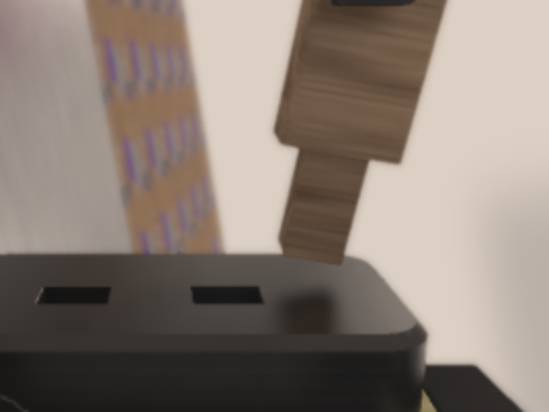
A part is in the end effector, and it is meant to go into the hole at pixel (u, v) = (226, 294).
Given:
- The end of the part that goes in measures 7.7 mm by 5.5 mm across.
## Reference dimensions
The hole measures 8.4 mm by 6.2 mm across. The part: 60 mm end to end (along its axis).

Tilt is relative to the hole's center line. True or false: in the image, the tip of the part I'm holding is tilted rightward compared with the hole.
False
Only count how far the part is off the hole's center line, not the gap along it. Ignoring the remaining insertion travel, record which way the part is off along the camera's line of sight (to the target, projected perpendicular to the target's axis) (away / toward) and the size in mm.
Away, 8 mm
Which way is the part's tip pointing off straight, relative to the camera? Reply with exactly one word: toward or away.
away
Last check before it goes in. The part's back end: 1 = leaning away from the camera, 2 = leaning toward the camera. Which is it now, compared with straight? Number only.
2
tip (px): [308, 253]
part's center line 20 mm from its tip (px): [346, 101]
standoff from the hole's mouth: 3 mm
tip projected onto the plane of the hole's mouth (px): [307, 275]
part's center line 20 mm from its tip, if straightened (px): [316, 97]
